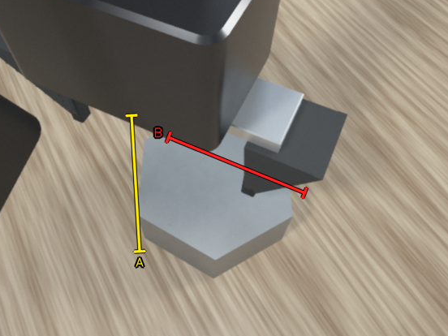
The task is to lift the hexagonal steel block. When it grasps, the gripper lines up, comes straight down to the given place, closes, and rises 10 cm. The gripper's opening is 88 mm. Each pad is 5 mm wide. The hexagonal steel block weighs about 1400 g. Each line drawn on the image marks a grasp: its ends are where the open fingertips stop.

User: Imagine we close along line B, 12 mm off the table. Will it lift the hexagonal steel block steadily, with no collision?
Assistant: No.
